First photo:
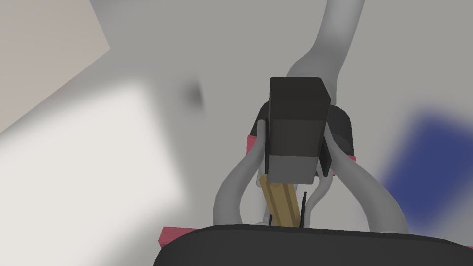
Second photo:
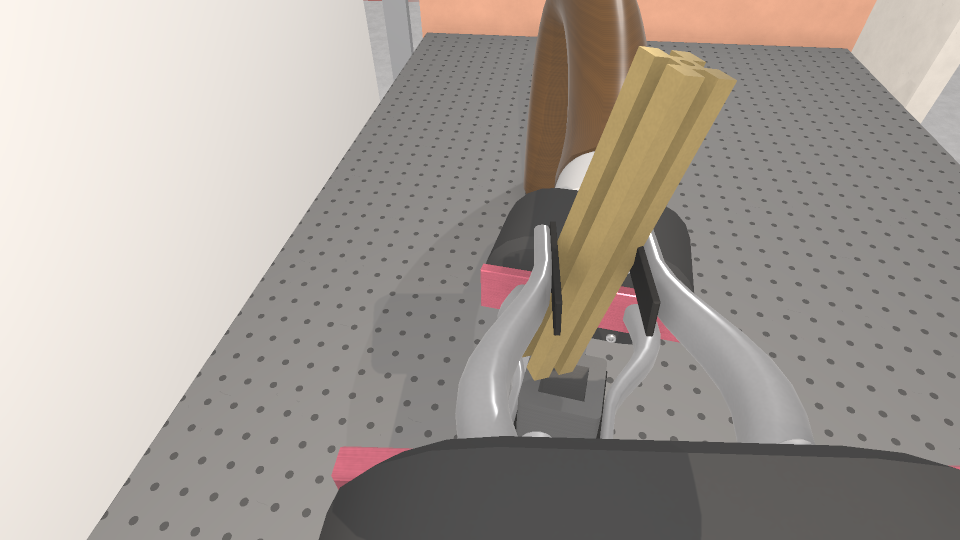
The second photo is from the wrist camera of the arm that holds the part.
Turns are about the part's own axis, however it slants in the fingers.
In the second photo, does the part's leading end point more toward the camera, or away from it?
away
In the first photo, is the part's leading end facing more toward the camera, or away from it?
toward
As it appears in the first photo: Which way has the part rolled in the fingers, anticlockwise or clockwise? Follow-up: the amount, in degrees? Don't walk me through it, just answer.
27.6 degrees clockwise
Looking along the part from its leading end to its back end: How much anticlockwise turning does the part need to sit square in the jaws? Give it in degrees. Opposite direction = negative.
27.6
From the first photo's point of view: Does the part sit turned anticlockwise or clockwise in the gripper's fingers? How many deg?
27.6 degrees clockwise
